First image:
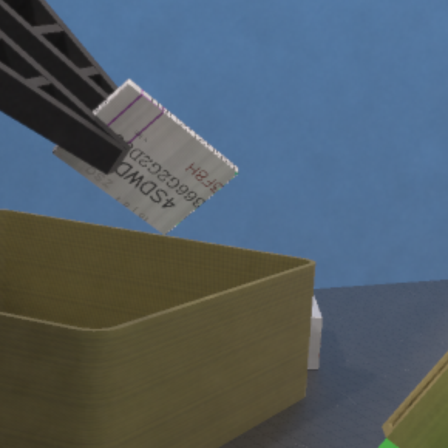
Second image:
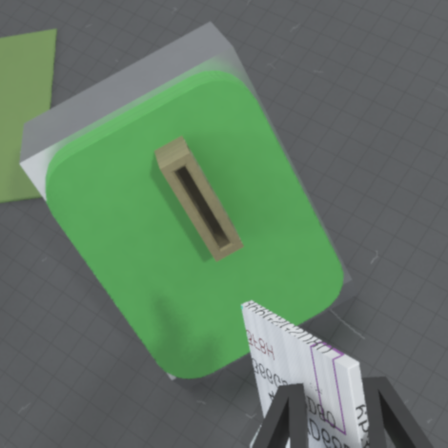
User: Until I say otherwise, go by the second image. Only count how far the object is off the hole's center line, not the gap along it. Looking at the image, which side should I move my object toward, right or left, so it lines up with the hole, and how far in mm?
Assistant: Right, 1 mm
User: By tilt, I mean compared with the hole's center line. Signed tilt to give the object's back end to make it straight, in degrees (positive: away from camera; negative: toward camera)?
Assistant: +4°
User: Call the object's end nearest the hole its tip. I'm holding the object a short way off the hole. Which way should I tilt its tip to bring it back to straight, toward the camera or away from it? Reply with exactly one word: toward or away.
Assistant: toward
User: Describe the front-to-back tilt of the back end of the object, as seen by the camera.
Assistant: Leaning toward the camera
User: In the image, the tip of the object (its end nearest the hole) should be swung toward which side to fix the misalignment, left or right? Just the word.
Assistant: right
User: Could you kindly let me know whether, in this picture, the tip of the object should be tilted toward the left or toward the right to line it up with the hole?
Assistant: The tip should be tilted toward the right.
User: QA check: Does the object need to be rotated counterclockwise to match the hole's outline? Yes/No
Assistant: Yes
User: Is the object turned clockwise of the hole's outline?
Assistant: Yes.
